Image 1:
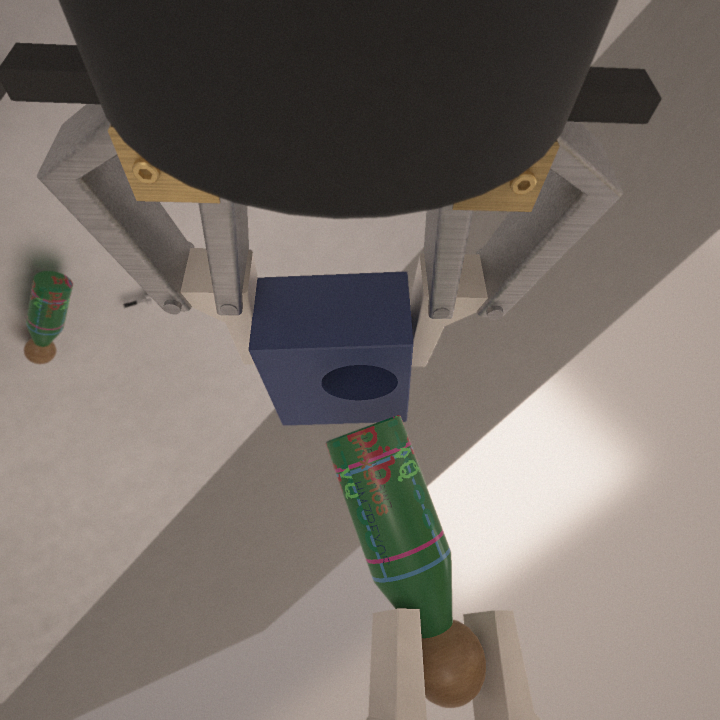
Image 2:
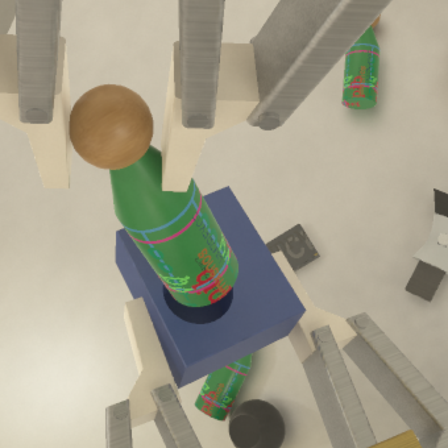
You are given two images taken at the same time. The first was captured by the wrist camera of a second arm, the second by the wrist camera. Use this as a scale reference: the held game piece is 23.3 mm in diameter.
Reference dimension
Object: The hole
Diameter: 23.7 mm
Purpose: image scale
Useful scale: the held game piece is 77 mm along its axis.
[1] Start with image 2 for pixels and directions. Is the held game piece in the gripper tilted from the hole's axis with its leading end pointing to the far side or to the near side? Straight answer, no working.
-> Near side
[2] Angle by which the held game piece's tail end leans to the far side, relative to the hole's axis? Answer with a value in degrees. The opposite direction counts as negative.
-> 3
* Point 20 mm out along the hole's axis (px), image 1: x=360, y=445
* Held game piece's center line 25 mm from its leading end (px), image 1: x=392, y=511
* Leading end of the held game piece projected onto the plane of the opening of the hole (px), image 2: x=197, y=293
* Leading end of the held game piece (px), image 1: x=362, y=427
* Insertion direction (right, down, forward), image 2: [-0.07, 0.52, 0.85]
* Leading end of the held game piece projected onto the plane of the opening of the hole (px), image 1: x=361, y=382
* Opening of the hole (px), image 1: x=359, y=383
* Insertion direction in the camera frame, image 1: [-0.02, -0.86, 0.52]
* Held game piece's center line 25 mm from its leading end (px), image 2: x=173, y=227
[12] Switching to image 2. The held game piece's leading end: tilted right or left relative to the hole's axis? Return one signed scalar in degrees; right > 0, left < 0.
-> 29
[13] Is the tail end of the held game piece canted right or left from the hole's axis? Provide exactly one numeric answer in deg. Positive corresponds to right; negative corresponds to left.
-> -29
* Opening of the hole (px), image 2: x=198, y=289
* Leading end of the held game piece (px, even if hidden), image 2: x=203, y=275
